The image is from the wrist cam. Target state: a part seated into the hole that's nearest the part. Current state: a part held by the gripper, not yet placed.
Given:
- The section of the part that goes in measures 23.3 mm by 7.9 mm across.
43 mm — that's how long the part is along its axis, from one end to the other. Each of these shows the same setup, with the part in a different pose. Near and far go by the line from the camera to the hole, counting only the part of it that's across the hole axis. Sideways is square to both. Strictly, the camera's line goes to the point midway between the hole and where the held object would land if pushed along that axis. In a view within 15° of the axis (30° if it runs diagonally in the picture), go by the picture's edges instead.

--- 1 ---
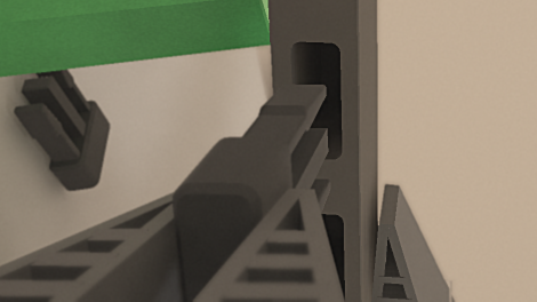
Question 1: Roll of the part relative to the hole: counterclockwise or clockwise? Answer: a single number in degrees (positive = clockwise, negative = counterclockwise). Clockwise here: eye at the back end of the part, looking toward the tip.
-2
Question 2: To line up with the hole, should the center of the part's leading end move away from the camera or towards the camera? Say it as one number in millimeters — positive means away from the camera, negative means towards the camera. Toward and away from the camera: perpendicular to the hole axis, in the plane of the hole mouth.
-2.2

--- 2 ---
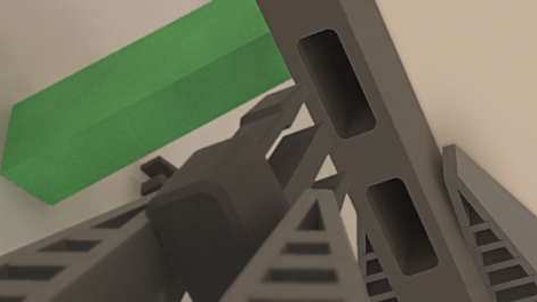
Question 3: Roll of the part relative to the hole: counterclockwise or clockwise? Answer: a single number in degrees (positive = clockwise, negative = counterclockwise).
0
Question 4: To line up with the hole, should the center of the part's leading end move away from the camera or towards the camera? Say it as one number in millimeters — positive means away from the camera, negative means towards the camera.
-0.2

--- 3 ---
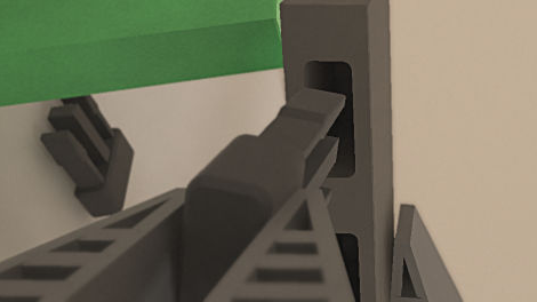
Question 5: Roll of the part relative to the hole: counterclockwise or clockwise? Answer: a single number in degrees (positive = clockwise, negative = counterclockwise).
10
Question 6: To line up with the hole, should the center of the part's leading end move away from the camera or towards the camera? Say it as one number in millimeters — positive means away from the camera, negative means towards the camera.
0.1

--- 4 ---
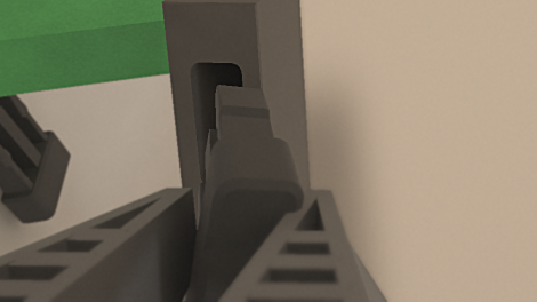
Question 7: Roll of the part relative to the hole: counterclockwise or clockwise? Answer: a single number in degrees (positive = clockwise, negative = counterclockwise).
14

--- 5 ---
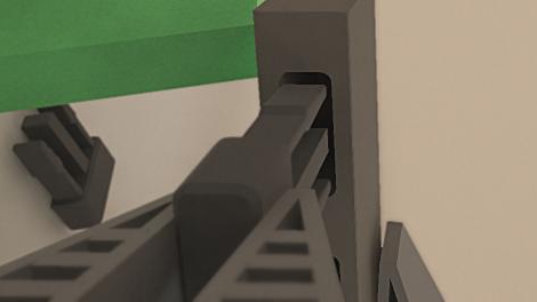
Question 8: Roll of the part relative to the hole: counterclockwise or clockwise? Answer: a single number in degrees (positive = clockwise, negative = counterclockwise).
0
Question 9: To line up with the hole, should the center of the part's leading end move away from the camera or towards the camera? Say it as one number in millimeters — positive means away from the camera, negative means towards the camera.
0.0

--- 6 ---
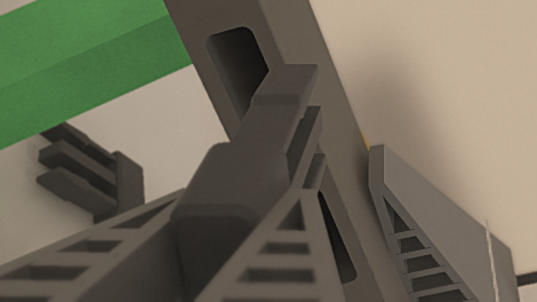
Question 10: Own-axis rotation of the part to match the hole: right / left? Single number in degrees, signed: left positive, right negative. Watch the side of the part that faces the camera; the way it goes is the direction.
17

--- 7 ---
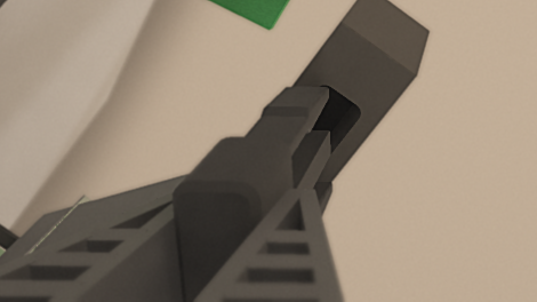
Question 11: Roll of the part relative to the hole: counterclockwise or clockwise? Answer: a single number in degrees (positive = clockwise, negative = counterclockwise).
-37
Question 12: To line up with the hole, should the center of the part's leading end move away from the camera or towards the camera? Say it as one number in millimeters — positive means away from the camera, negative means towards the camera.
2.0

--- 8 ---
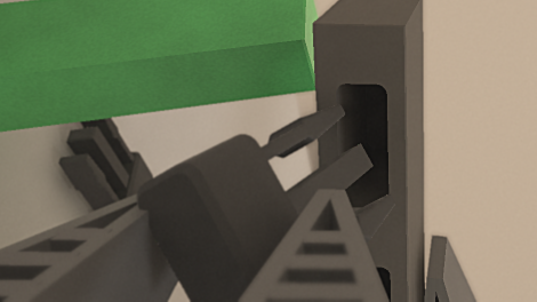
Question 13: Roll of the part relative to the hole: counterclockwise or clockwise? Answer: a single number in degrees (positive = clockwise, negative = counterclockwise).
-32
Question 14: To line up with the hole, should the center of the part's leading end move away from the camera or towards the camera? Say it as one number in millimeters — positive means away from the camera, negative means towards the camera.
-1.9
